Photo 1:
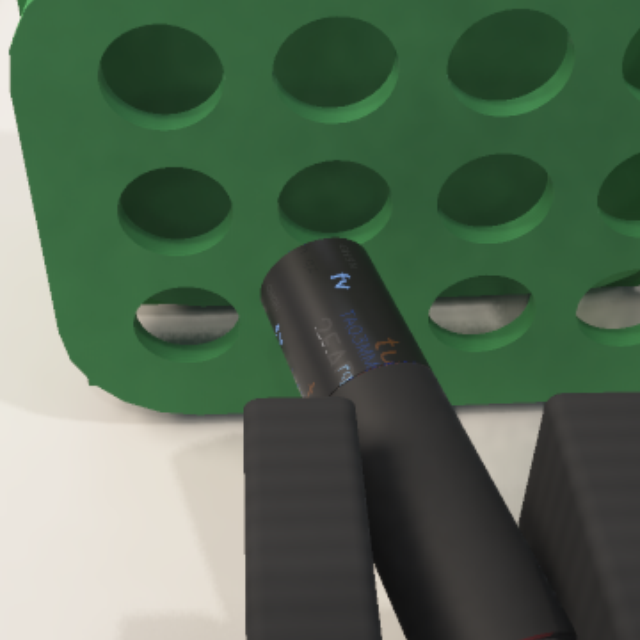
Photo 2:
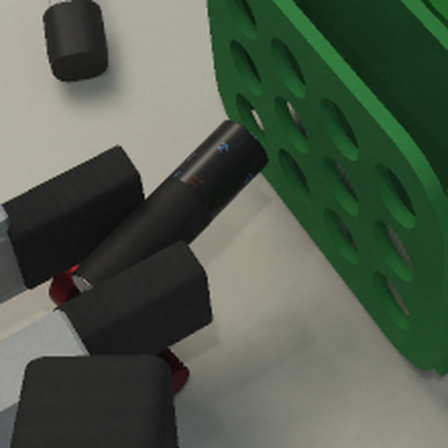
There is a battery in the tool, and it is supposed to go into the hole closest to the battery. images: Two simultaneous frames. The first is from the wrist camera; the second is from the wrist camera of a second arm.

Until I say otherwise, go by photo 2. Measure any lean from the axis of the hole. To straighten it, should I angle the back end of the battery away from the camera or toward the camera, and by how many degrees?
Away from the camera, 5 degrees

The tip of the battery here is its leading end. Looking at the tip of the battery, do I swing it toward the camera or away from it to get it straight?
Toward

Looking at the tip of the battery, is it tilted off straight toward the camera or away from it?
Away

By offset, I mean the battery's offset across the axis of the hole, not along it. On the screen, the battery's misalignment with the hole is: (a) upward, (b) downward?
(a) upward

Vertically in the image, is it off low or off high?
High

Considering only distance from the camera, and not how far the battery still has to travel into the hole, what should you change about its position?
Move it closer to the camera

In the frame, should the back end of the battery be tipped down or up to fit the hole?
up

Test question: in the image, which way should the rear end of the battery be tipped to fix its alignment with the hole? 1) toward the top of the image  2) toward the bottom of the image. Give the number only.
1
